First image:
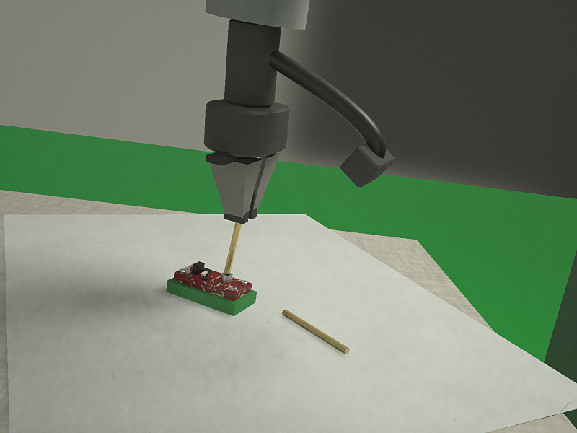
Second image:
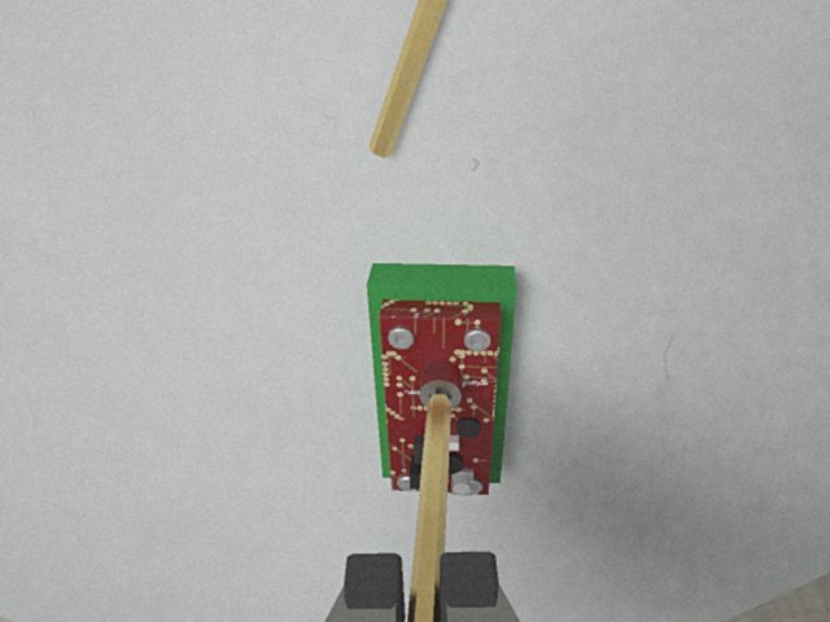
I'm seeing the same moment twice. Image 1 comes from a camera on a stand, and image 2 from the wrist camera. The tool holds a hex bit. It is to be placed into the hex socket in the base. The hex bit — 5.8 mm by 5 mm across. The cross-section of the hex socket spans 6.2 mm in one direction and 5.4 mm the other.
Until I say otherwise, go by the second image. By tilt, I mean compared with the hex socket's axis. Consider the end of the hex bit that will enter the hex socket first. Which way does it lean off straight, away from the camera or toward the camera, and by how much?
Away from the camera, 7.0°
